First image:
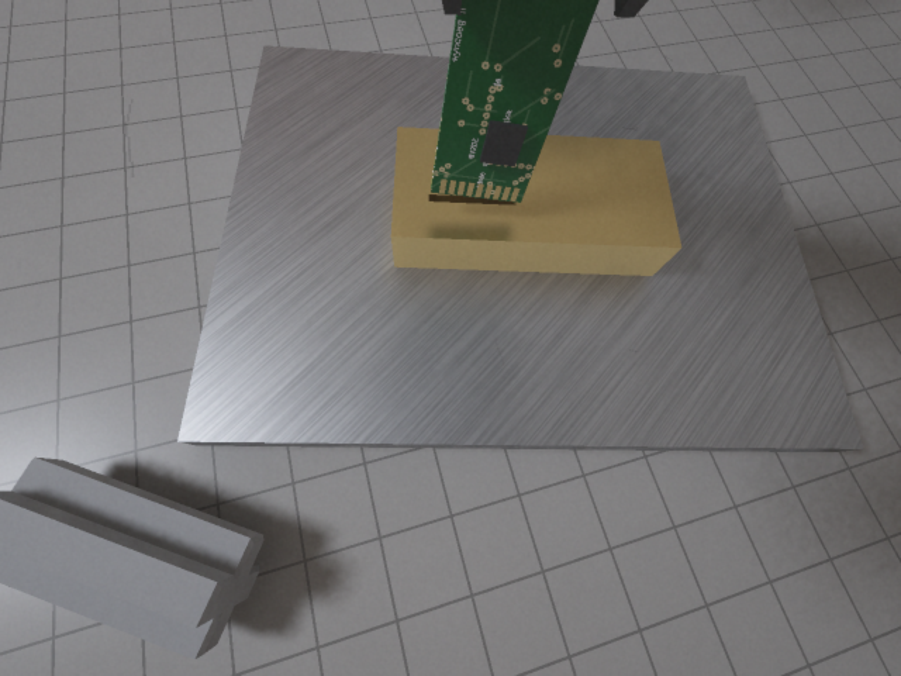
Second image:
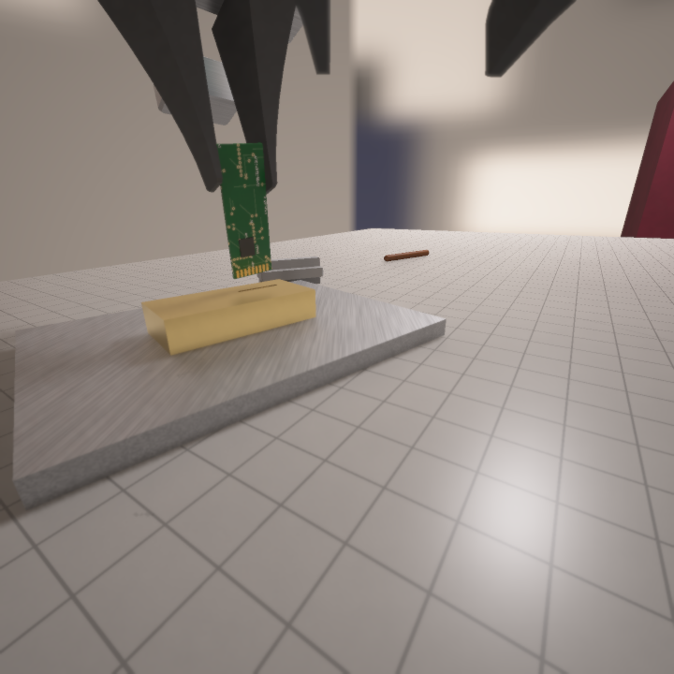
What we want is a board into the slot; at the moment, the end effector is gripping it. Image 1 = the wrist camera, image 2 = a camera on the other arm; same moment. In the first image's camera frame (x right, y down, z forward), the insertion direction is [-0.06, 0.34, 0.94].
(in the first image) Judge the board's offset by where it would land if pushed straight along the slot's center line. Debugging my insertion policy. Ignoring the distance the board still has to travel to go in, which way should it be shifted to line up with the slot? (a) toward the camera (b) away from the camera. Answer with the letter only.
b

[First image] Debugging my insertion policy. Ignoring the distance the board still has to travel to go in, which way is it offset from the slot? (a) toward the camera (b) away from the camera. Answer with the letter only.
a

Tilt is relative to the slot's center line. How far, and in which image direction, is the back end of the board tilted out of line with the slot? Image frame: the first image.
4° to the right

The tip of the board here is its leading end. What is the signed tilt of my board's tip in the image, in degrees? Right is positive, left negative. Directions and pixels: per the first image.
-4°

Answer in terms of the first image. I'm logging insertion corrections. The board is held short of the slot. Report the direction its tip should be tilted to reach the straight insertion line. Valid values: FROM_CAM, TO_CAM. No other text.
FROM_CAM

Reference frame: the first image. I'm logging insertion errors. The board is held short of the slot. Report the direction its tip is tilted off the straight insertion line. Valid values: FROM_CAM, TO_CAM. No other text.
TO_CAM

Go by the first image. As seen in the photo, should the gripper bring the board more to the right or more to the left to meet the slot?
It should bring it more to the left.

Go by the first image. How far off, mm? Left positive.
-0.6 mm

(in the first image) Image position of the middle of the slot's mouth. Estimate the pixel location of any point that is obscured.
x=472, y=199

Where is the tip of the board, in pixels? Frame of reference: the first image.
x=476, y=195

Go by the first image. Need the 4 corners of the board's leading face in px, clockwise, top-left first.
x=430, y=188, x=520, y=198, x=520, y=203, x=430, y=193

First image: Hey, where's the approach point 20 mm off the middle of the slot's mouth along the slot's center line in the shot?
x=483, y=133

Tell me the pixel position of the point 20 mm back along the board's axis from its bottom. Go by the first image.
x=498, y=110

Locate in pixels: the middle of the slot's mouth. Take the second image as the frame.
x=258, y=288

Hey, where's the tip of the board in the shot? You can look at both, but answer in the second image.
x=253, y=274

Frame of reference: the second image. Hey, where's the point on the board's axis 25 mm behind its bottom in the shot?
x=247, y=222

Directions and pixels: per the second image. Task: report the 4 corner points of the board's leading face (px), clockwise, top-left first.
x=233, y=278, x=270, y=269, x=271, y=270, x=234, y=279

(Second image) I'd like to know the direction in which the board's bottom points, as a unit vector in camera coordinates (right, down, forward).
[-0.03, 0.84, 0.54]

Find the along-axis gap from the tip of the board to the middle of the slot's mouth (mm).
6.3

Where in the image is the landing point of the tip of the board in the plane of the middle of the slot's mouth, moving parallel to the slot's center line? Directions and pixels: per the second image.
x=254, y=286

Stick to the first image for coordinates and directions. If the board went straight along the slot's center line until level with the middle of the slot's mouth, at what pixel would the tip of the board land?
x=472, y=213
